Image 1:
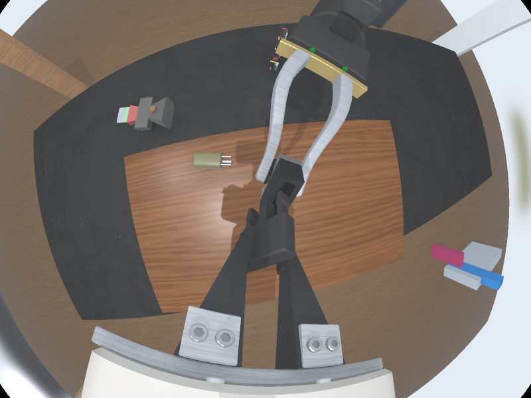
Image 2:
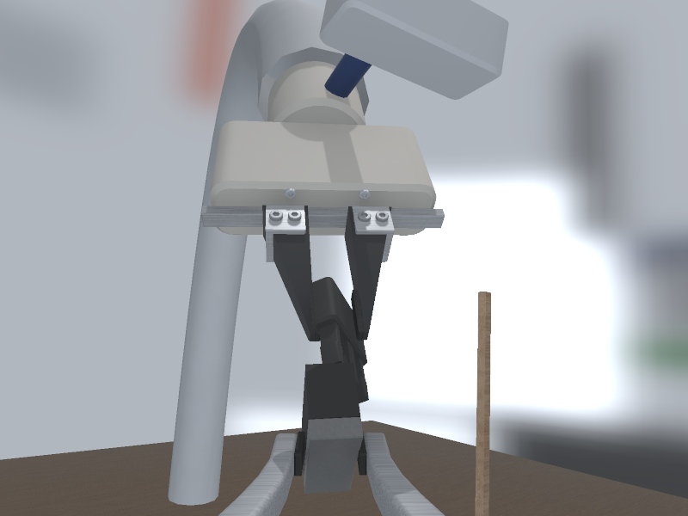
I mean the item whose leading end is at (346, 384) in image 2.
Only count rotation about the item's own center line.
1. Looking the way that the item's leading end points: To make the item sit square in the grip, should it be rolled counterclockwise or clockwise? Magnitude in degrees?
Counterclockwise, 28 degrees
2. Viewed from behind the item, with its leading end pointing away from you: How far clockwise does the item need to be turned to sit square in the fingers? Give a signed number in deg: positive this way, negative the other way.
-28
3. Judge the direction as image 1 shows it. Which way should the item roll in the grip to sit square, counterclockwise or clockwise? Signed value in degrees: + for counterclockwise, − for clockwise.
28
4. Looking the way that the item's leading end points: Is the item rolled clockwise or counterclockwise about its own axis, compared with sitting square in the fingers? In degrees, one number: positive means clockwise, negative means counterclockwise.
28
